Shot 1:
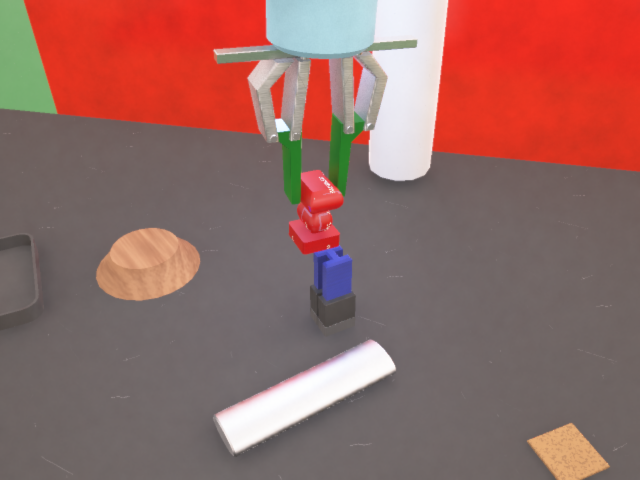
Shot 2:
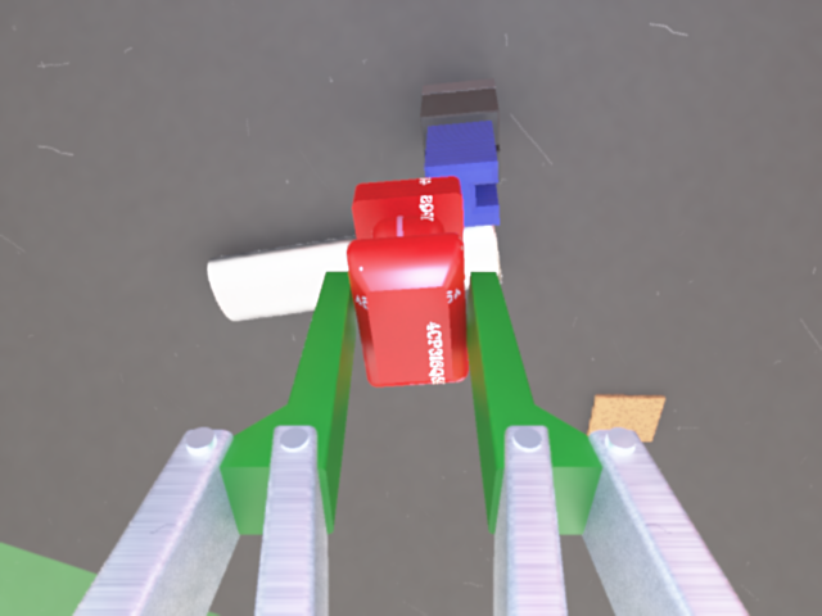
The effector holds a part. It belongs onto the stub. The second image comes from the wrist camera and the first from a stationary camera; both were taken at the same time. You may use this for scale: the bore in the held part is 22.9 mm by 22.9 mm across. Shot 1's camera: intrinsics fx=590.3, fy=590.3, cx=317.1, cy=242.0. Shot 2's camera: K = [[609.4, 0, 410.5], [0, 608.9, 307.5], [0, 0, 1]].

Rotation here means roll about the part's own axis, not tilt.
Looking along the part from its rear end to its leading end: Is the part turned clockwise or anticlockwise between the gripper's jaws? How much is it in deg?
5.0 degrees anticlockwise
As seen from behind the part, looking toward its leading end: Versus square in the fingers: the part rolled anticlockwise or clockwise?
anticlockwise
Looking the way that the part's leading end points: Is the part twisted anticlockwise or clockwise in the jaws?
anticlockwise
